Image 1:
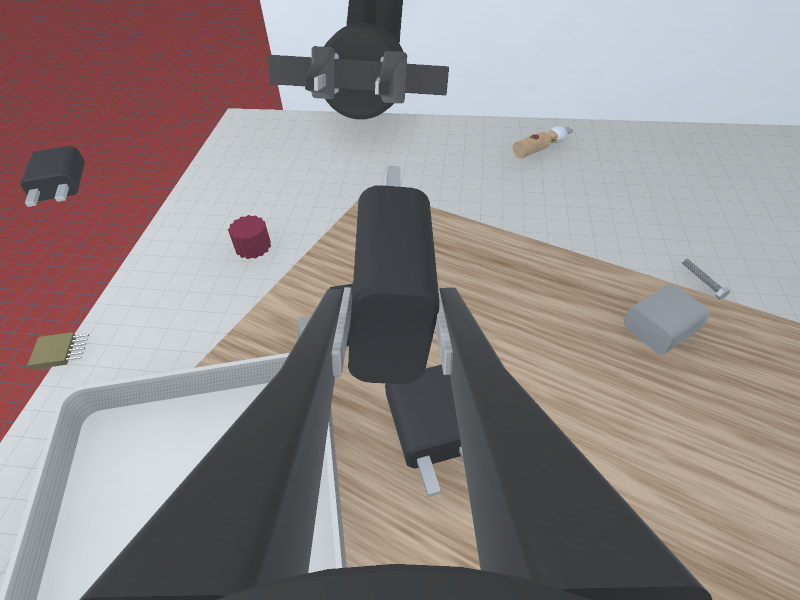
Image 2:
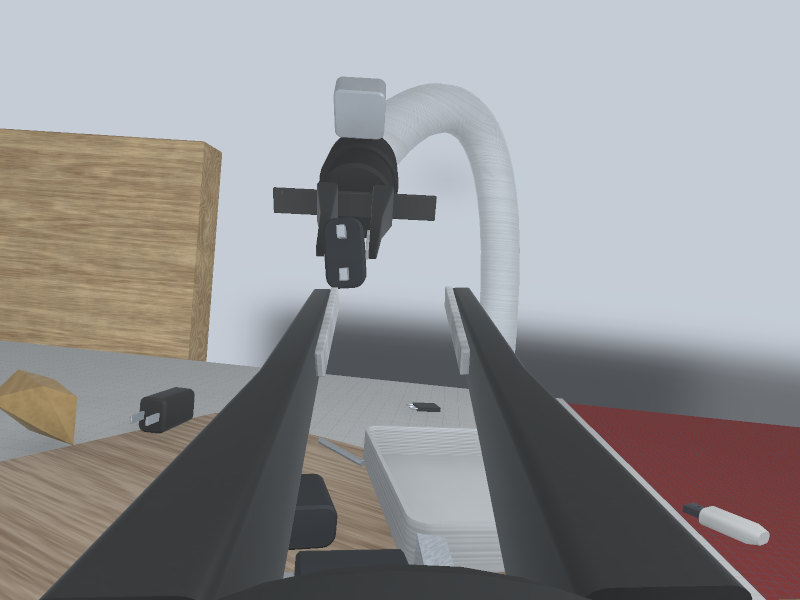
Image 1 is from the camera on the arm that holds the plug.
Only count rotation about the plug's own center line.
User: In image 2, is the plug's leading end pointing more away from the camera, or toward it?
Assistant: toward
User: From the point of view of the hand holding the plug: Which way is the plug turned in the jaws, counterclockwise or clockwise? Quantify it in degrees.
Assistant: clockwise, 6°
